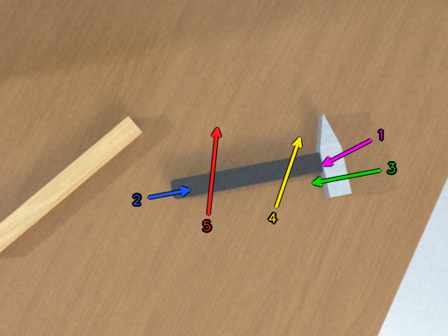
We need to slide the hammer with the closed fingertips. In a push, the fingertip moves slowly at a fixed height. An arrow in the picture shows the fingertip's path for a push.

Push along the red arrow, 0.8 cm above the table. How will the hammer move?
It slides, and turns clockwise by about 35° (seen from above).
